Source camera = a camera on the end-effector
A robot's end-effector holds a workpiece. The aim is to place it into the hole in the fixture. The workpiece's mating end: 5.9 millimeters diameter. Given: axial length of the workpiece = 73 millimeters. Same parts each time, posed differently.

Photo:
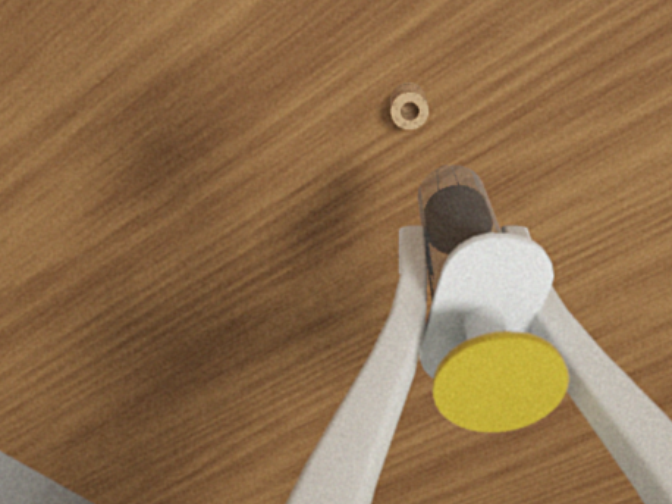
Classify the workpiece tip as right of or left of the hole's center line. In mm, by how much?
right, 6.6 mm

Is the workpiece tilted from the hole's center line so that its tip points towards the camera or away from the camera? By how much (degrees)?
0.0°
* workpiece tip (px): (445, 173)

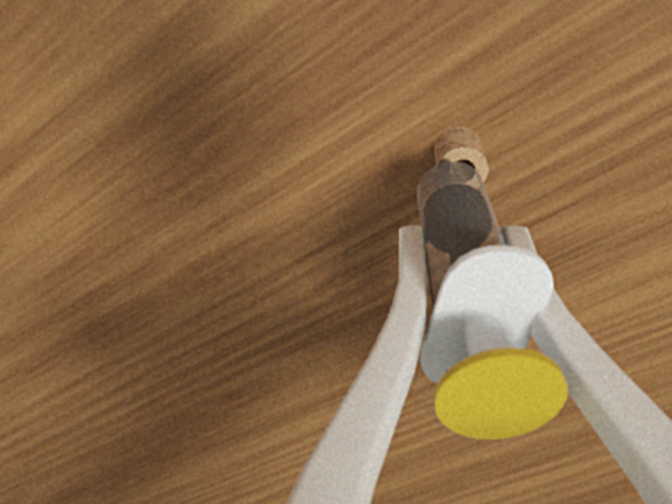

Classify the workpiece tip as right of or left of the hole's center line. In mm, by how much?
left, 4.5 mm

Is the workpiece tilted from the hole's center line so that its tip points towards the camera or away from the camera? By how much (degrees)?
towards, 0.7°
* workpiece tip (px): (444, 166)

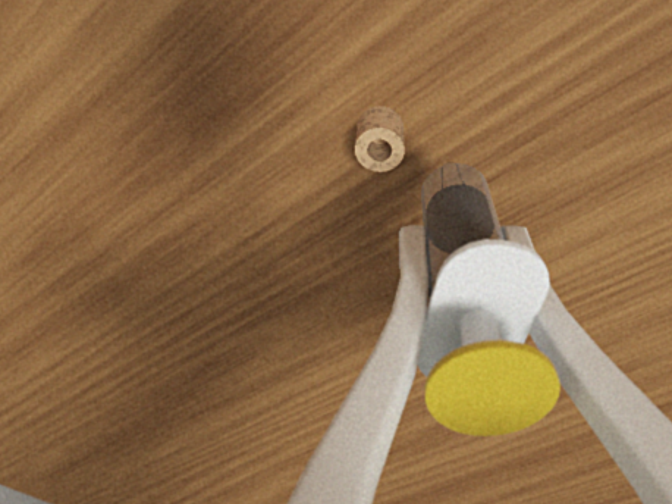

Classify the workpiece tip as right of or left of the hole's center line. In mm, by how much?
right, 18.5 mm

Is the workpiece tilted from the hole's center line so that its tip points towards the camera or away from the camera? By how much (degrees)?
away, 5.4°
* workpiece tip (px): (450, 169)
